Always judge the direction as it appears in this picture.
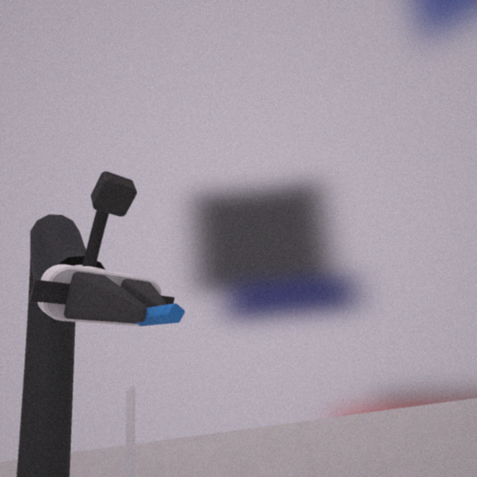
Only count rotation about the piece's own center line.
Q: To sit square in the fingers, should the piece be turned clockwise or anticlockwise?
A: Anticlockwise
